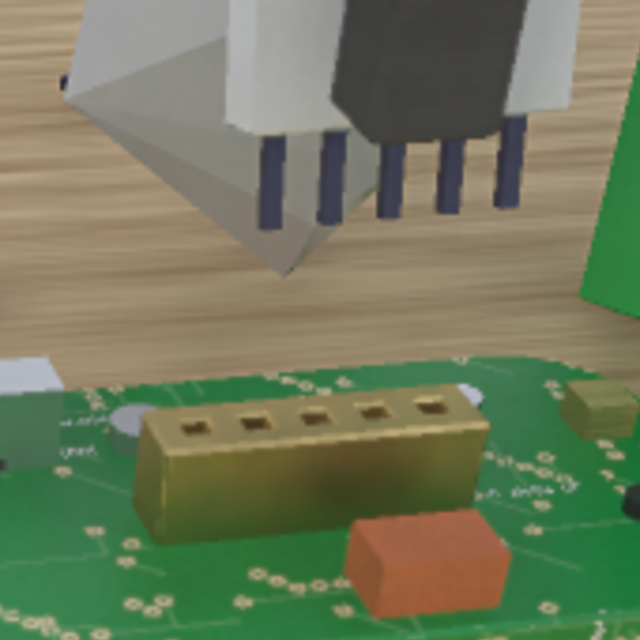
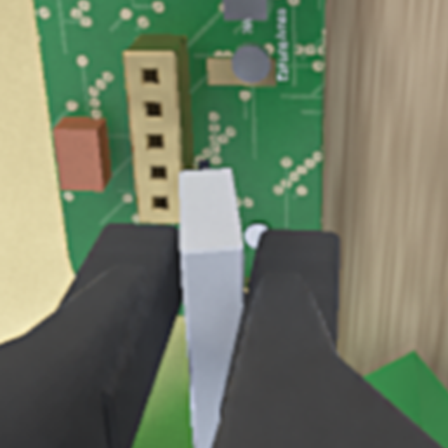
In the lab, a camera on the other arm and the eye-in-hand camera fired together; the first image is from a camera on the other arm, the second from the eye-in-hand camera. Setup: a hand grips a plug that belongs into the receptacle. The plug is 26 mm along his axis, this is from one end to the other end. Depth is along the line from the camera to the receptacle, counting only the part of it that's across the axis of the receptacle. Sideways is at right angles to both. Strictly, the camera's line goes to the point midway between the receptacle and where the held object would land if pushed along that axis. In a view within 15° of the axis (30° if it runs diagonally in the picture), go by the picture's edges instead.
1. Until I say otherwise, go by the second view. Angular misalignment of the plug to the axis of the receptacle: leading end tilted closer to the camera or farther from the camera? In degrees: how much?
6° farther
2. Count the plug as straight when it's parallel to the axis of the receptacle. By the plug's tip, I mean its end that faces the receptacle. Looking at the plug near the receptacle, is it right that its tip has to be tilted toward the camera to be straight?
Yes
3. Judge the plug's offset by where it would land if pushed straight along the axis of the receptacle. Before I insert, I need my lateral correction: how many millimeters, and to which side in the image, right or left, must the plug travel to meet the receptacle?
11.8 mm, left
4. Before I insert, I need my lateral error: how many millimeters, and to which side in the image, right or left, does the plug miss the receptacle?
11.8 mm, right
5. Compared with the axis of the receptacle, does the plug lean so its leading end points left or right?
left
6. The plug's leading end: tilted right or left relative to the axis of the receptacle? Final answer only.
left
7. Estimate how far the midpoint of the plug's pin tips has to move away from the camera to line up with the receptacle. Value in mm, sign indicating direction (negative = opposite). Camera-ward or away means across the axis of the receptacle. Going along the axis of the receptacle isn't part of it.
-3.0
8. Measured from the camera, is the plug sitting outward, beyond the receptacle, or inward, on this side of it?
Outward
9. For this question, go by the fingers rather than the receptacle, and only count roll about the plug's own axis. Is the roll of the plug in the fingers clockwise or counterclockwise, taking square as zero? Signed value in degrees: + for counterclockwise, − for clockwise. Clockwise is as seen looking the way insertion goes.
0
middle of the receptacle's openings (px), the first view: (316, 415)
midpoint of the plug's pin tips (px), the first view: (388, 217)
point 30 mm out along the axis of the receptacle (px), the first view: (380, 43)
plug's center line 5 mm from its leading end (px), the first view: (392, 154)
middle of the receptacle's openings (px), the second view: (155, 142)
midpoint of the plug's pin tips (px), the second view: (207, 233)
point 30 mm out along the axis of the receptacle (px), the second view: (91, 253)
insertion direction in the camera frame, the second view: [0.08, -0.40, 0.91]
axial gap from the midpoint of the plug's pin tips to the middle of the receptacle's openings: 12.2 mm
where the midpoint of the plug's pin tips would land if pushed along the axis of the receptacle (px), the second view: (221, 191)
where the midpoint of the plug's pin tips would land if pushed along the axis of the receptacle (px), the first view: (362, 355)
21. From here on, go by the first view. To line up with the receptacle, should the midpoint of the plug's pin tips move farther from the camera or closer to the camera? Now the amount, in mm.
11.8 mm closer
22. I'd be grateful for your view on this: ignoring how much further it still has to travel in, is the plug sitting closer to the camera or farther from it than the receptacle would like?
farther
